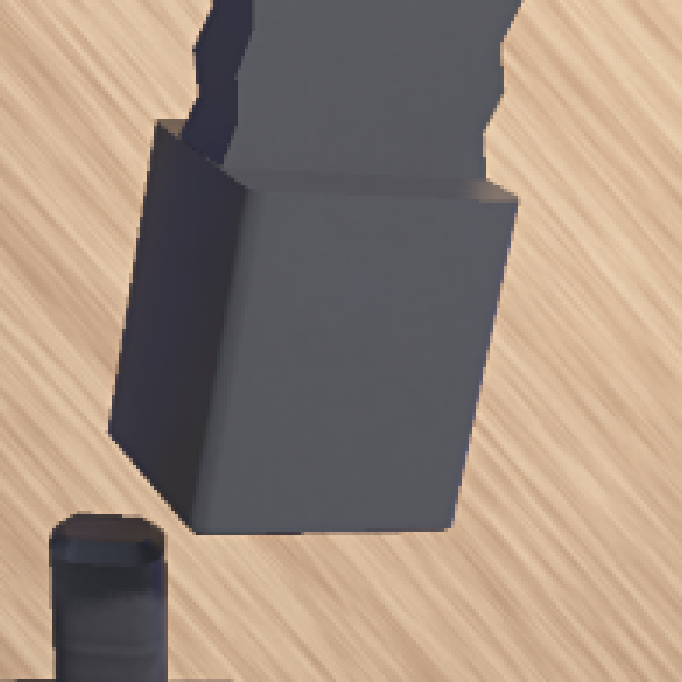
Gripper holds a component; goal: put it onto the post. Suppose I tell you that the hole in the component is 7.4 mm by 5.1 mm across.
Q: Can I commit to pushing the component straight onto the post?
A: Not yet. Swing the component's back end 9.1 deg left and 11.3 deg towards the camera, pivoting on its leading end. Turn it 26.1 deg clockwise, as seen from its back end. Shift the component 10.0 mm left. Then guide it straight on.
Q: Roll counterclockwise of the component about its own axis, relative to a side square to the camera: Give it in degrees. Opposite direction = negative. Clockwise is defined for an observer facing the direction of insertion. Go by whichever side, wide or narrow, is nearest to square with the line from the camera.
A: 28.8
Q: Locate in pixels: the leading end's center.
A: (274, 481)
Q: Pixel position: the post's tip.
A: (107, 527)
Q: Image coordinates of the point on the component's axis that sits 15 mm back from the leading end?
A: (317, 241)
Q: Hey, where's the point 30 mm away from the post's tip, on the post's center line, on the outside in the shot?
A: (94, 72)
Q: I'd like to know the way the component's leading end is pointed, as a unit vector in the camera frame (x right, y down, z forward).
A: [-0.13, 0.96, 0.27]
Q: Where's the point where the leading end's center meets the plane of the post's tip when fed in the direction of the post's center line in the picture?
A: (273, 532)
